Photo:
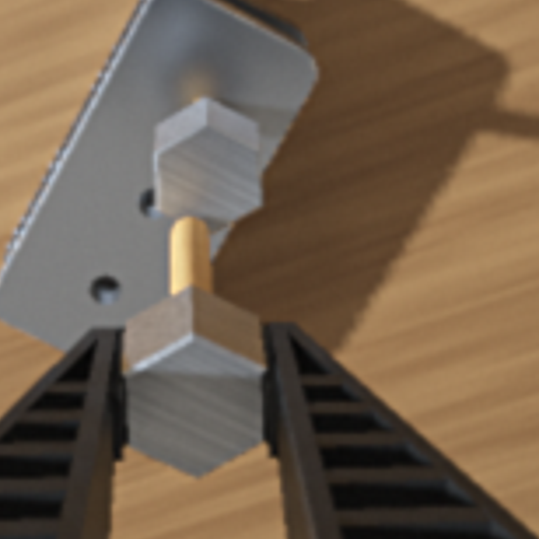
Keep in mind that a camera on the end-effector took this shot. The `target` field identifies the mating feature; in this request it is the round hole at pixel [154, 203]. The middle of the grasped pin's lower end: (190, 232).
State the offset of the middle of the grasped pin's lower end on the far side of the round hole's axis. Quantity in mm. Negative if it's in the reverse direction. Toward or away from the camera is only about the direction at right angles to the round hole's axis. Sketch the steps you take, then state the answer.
Tip at (190, 232), round hole at (154, 203)
Gap along the axis ≈ 34.0 mm
Pushed straight in, it lands at (189, 156)
Its miss has a component of 48.2 px nearer to the camera
Scale that way ≈ 5.55 px/mm
Offset = 48.2 / 5.55 = 8.7 mm
So: -8.7

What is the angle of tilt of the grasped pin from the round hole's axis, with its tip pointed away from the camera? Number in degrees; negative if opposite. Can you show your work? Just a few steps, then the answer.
Tip at (190, 232)
30 mm back along its center line: (192, 327)
If it were straight, that would be at (191, 327)
The difference has a component of 0.1 px nearer to the camera
At about 7.57 px/mm, that's 0.1 / 7.57 = 0.0 mm
Its tail end leans asin(0.0 / 30) = 0° that way
So: 0

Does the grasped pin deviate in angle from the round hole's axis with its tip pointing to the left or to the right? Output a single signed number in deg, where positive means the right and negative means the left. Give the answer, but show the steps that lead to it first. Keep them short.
Tip at (190, 232)
30 mm back along its center line: (192, 327)
If it were straight, that would be at (191, 327)
The difference has a component of 1.6 px to the right
At about 8.31 px/mm, that's 1.6 / 8.31 = 0.2 mm
Its tail end leans asin(0.2 / 30) = 0° that way
So: 0

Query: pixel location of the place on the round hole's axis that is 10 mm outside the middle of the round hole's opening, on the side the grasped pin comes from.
(152, 225)

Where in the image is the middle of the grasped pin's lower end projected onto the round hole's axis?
(148, 287)
